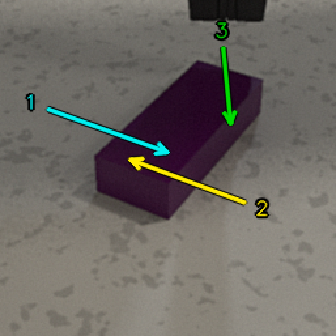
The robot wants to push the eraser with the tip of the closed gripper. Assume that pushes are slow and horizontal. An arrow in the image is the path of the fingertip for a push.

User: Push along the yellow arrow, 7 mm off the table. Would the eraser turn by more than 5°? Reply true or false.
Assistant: true
